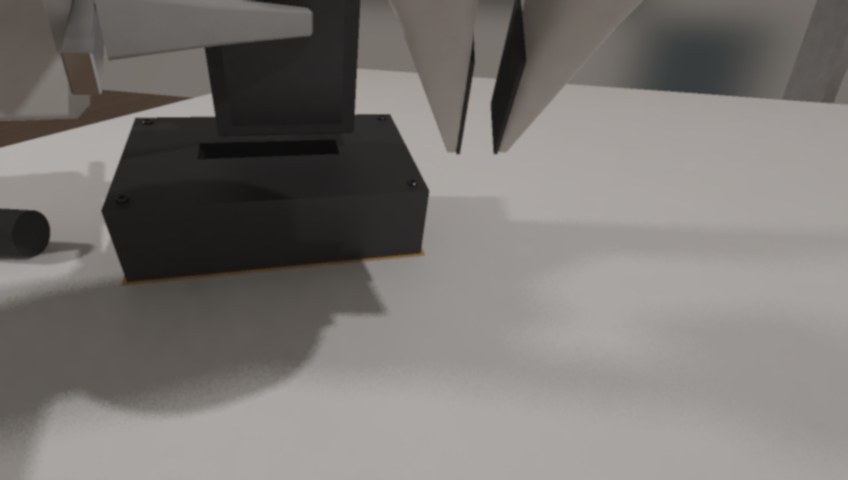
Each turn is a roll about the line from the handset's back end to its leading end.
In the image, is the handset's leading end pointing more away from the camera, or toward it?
away
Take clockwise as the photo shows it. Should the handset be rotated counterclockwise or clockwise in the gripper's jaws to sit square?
counterclockwise
